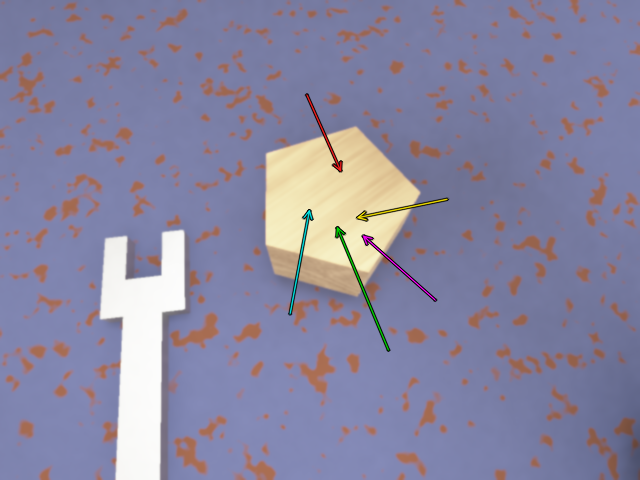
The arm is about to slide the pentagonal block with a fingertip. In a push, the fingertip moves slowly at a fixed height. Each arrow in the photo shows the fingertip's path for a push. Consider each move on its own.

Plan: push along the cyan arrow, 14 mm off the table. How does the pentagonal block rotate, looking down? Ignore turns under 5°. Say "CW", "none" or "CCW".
CW

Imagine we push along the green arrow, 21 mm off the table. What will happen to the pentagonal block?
It slides along with almost no turn.
